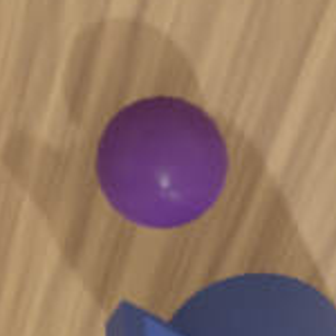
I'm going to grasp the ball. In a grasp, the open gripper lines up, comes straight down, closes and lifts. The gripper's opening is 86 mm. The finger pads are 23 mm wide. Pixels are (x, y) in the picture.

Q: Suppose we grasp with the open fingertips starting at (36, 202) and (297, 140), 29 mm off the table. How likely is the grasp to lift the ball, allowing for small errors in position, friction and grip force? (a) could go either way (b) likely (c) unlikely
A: a
